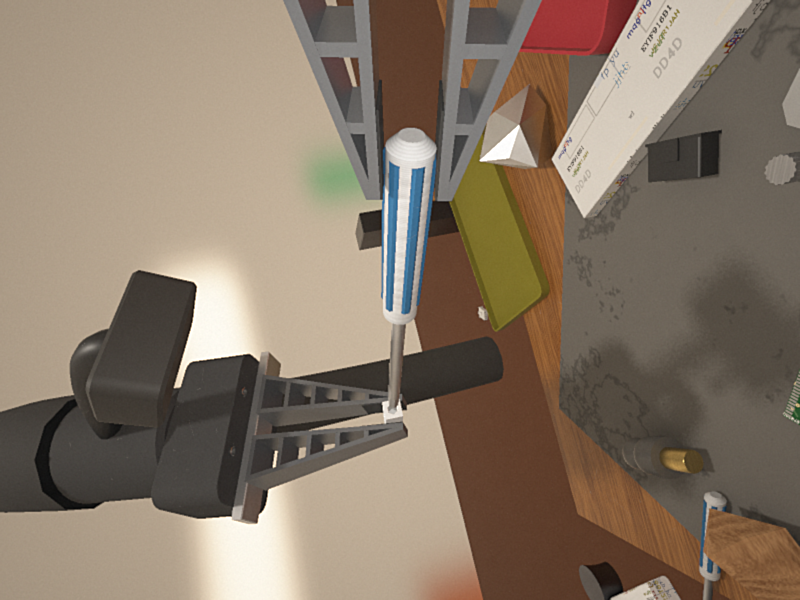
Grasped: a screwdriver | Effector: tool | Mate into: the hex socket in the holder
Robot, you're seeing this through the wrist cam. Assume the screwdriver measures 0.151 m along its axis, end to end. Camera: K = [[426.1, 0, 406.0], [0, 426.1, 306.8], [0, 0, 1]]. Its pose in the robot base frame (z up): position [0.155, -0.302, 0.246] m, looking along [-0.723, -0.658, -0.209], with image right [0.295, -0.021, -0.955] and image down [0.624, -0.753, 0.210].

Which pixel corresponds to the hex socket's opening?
(392, 409)
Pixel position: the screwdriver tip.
(393, 403)
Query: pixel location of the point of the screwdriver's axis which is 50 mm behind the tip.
(396, 353)
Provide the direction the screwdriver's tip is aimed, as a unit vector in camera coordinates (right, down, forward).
[-0.05, 0.61, 0.79]
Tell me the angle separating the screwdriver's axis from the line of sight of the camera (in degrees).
25°
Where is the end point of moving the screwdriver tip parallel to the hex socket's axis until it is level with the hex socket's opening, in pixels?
(393, 412)
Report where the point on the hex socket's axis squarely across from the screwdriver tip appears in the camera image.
(392, 400)
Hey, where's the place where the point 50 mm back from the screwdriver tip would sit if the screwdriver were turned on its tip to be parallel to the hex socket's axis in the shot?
(391, 355)
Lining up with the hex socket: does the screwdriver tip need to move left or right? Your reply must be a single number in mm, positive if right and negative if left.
-0.5
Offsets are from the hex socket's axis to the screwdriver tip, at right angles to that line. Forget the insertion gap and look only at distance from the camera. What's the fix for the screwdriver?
Move it away from the camera.
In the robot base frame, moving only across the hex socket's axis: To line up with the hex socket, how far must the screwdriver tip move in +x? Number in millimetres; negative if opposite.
-1.9
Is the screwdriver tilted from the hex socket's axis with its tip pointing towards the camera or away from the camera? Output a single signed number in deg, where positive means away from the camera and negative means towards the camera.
-1
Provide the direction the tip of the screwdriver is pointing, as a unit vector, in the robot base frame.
[-0.21, -0.98, 0.01]
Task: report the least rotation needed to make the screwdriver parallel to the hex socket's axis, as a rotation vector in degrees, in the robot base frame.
[3, -1, 0]
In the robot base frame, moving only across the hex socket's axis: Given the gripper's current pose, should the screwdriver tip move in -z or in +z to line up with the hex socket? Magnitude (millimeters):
0.0 mm
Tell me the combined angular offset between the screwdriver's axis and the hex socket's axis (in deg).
3°
